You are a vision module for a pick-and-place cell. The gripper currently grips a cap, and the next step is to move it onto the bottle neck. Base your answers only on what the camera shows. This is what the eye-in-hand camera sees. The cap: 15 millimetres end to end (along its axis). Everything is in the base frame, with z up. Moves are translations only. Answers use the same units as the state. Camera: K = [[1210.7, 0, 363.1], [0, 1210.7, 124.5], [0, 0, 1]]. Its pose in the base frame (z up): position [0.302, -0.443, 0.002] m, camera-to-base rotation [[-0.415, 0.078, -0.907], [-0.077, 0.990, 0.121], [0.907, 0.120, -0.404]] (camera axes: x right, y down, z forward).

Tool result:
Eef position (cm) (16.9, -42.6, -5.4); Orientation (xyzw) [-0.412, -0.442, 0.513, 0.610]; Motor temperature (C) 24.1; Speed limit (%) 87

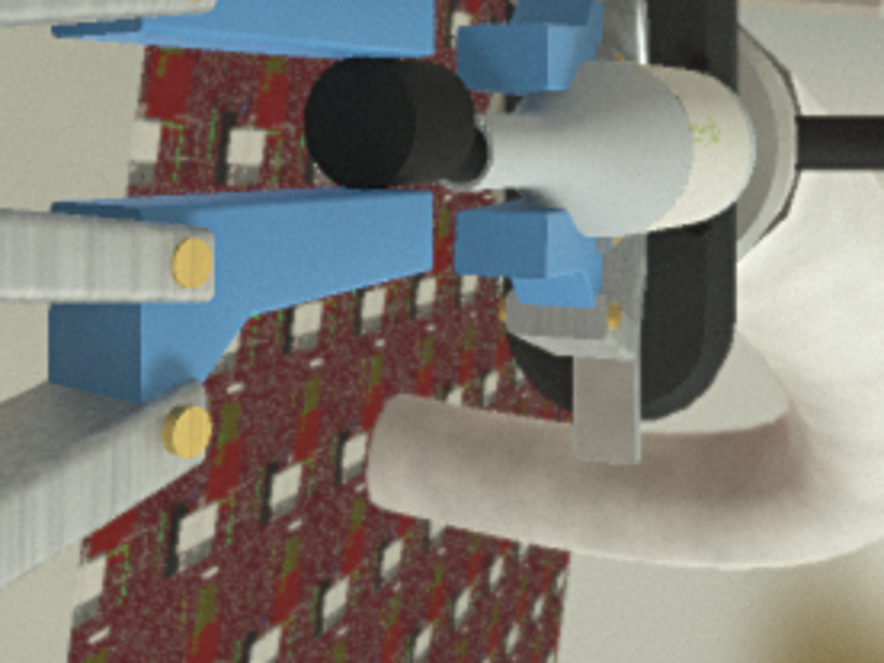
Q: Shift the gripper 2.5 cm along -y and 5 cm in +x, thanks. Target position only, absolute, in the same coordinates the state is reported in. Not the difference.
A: (21.9, -45.1, -5.4)
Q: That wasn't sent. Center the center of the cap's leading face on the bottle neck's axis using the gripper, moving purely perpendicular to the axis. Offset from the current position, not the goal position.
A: (0.0, 0.4, 0.1)
